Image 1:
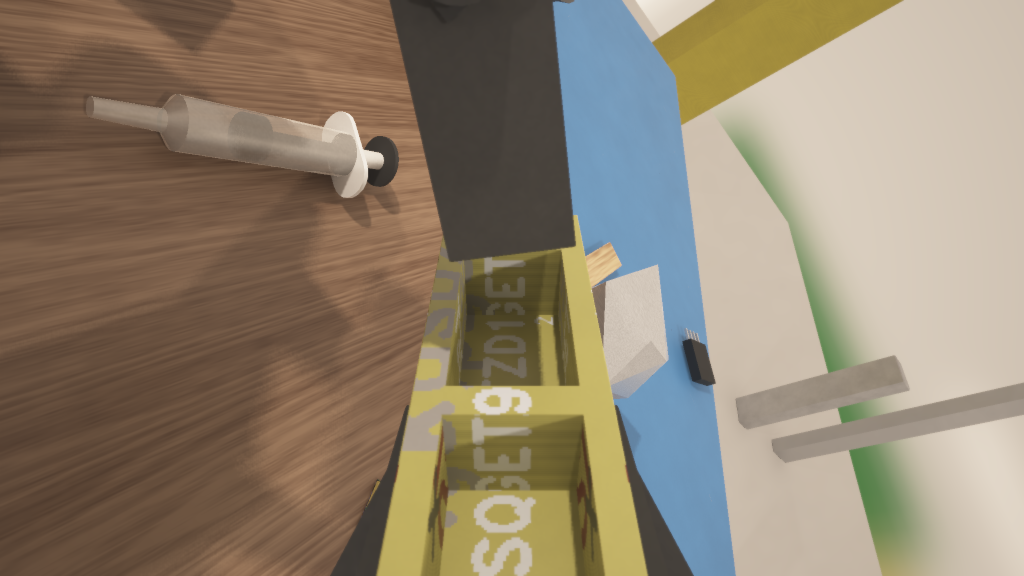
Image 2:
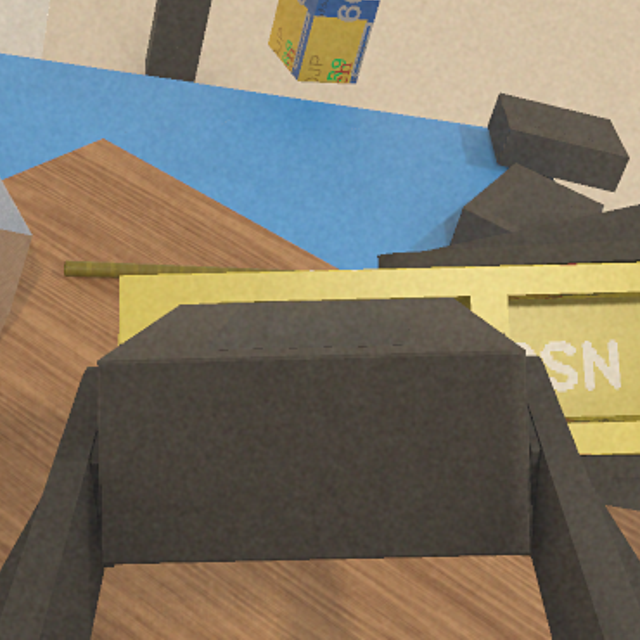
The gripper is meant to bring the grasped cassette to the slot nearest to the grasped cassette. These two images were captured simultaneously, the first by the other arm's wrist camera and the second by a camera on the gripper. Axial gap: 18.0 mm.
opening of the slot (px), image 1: (512, 307)
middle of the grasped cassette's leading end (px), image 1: (512, 198)
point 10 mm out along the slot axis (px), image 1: (512, 255)
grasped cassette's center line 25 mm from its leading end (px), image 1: (486, 29)
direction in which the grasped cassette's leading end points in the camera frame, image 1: [0.14, 0.83, 0.54]
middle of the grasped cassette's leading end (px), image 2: (317, 365)
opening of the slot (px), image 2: (345, 363)
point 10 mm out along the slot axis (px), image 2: (348, 363)
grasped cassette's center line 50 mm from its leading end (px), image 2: (313, 454)
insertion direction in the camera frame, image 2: [0.00, 0.20, 0.98]
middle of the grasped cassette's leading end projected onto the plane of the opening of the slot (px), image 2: (317, 364)
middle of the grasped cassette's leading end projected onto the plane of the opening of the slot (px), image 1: (512, 292)
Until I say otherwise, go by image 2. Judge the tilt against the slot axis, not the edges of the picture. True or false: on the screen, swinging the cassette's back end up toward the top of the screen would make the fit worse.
False
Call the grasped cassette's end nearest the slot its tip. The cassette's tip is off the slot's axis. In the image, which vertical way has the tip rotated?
Up
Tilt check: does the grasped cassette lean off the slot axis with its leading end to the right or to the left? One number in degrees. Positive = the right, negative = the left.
+1
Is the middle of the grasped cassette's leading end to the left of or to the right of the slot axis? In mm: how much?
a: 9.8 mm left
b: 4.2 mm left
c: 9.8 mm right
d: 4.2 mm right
b
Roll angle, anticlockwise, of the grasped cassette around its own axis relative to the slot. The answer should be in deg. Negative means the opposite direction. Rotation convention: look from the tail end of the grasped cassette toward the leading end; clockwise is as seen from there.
0
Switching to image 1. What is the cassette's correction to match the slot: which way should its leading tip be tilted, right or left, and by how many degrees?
Left, 8 degrees
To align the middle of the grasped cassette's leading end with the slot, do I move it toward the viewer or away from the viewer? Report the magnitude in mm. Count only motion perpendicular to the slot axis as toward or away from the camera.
toward, 4.2 mm
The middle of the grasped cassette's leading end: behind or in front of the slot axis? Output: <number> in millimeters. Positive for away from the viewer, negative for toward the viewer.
+4.2
